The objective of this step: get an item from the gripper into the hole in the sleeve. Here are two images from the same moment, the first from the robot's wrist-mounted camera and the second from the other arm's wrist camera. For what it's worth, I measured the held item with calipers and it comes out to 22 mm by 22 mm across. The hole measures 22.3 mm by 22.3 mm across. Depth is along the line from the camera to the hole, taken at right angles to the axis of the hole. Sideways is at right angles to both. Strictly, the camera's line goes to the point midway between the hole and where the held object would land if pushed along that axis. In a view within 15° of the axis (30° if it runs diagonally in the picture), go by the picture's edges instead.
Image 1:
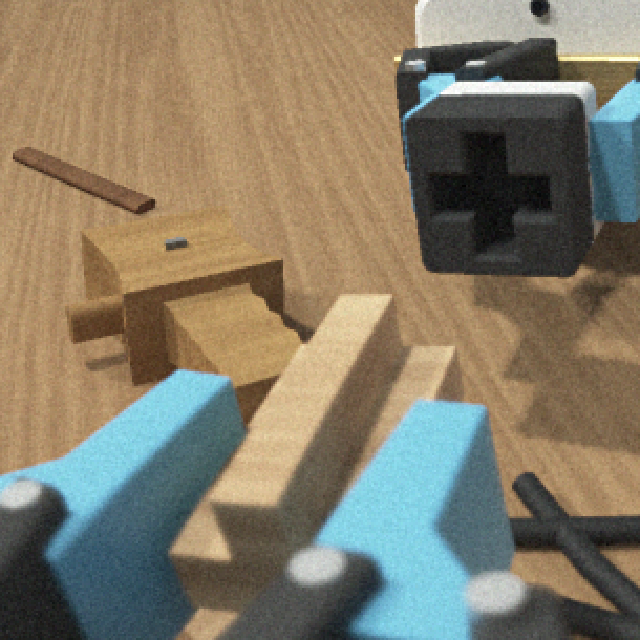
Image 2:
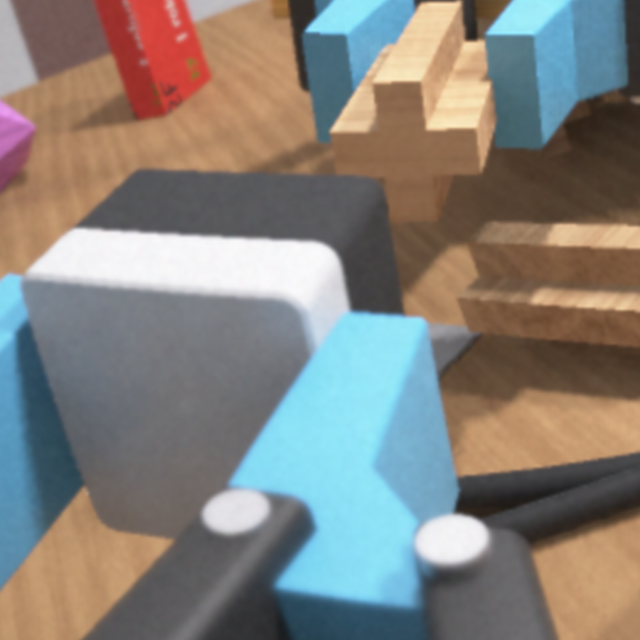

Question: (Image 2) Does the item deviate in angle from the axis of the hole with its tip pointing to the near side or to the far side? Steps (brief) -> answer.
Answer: Tip at (405, 153)
30 mm back along its center line: (435, 86)
If it were straight, that would be at (454, 82)
The difference has a component of 14.2 px to the far side
At about 5.32 px/mm, that's 14.2 / 5.32 = 2.7 mm
Its tail end leans asin(2.7 / 30) = 5° that way, so its tip points to the near side
Answer: Near side
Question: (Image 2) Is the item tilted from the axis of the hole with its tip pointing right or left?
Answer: Right
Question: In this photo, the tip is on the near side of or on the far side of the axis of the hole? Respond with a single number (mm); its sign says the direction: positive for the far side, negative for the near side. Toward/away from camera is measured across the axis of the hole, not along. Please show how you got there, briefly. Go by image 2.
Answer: Image 2: tip at (405, 153), hole at (275, 298)
Image 1: tip at (381, 369), hole at (489, 198)
Let g be the gap along the axis, d the offset away from image 2's camera, and s the offset to the right in image 2
s ≈ 3.1 mm
In image 2 it looks 28.5 mm out along the axis: 0.62 g - 0.78 d + 0.01 s = 28.5
In image 1 it looks 4.0 mm across the axis (right is positive): 1.0 d - 0.1 s = 4.0
Solving: g = 51.3 mm, d = 4.3 mm
Answer: 4.3
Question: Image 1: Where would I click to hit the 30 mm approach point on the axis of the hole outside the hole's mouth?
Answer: (428, 267)
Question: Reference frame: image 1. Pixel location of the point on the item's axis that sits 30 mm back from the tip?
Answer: (312, 509)
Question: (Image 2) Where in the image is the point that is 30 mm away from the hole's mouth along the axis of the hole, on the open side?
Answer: (357, 181)
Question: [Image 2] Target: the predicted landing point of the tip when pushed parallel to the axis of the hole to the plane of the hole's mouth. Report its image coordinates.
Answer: (281, 340)
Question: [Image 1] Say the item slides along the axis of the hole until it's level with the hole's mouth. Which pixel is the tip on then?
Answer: (494, 226)
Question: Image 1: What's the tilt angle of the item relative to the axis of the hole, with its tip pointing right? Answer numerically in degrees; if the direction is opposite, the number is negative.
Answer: -6
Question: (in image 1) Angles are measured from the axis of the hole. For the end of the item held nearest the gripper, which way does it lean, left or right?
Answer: right
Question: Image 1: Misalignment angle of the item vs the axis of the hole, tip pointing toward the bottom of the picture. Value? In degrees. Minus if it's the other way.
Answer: -1
